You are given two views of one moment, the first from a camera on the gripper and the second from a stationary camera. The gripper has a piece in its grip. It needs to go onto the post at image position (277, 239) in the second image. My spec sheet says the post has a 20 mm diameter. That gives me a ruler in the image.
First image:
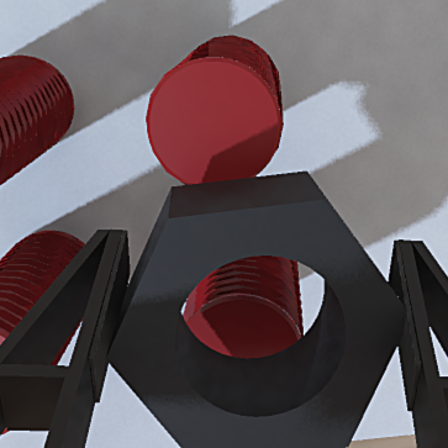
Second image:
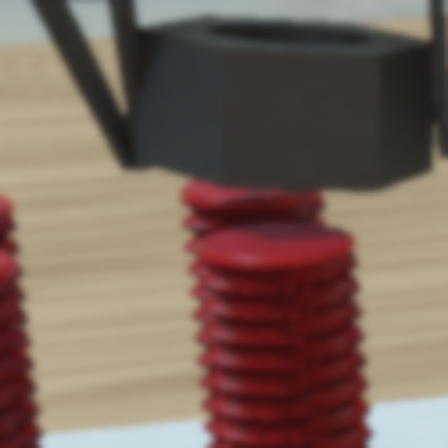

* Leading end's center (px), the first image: (251, 289)
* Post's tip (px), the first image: (240, 356)
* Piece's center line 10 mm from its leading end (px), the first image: (257, 315)
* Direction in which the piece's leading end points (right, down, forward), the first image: [-0.13, -0.18, 0.98]
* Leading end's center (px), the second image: (288, 168)
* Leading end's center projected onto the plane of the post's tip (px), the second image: (292, 216)
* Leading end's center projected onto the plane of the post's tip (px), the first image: (252, 274)
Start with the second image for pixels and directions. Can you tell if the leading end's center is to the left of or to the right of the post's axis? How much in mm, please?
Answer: Right, 2 mm
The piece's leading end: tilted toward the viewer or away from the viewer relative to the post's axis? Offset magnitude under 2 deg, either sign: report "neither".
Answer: neither
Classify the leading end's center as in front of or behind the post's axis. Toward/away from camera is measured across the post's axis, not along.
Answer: Behind
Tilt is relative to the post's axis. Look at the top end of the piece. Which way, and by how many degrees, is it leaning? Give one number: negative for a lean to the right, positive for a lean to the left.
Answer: -5°
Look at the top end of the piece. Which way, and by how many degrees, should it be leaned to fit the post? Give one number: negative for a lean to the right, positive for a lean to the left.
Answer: +5°
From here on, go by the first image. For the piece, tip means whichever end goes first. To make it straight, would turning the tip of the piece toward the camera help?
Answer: Yes
